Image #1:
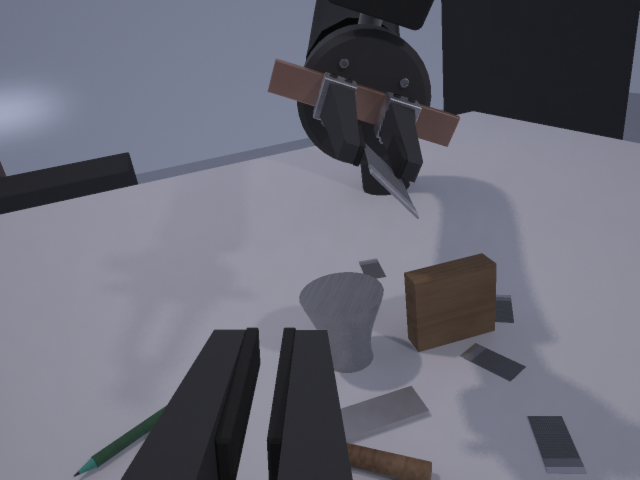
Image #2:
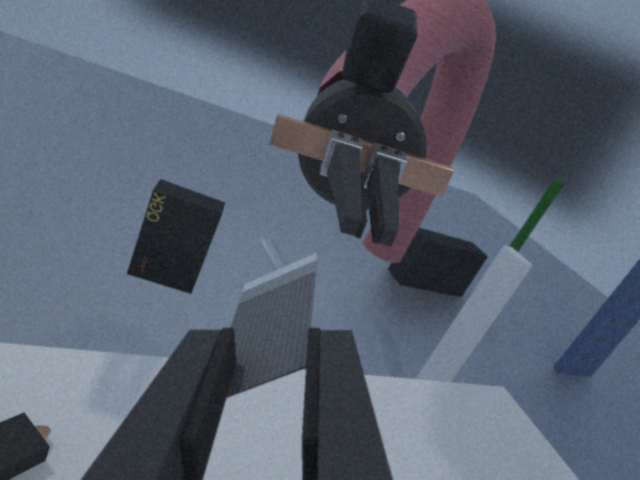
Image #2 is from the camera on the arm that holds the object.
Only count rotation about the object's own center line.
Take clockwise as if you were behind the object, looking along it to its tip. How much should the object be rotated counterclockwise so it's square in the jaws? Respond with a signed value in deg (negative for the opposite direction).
-27
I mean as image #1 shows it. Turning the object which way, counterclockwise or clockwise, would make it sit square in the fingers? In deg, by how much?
27° counterclockwise
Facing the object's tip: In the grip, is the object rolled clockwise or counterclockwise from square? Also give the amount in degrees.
27° clockwise
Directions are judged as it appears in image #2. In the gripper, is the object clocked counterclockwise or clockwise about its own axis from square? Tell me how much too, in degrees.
27° counterclockwise
